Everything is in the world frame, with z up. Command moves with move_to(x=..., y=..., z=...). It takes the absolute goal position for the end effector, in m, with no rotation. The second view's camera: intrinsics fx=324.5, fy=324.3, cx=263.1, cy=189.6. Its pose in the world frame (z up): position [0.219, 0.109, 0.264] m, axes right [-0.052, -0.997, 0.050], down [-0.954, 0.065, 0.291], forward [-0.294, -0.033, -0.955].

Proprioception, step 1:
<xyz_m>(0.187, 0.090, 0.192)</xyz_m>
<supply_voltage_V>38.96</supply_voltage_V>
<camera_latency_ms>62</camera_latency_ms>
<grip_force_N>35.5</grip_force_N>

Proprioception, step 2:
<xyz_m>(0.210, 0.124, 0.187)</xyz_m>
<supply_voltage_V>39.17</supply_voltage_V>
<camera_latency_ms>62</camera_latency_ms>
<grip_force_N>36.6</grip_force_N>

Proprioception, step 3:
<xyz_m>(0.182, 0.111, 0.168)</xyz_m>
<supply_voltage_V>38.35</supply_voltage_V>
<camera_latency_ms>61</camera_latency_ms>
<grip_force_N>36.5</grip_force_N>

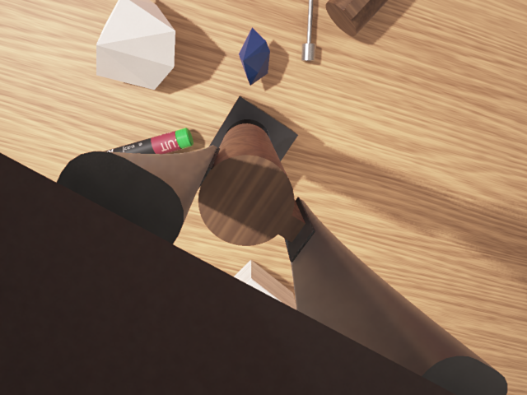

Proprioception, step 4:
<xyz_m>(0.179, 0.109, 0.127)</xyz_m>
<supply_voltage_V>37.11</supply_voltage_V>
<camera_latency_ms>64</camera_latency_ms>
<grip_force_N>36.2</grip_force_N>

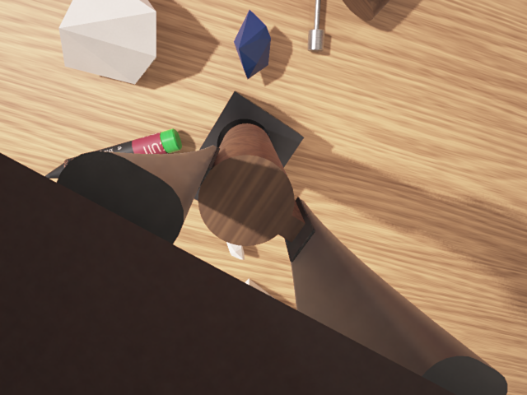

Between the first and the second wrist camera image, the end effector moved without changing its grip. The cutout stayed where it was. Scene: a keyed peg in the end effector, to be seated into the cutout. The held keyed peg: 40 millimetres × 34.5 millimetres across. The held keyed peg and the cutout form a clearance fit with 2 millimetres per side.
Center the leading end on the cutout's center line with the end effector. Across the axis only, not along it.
move_to(x=0.180, y=0.110, z=0.127)
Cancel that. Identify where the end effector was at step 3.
(0.182, 0.111, 0.168)
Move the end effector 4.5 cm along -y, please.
move_to(x=0.179, y=0.064, z=0.127)
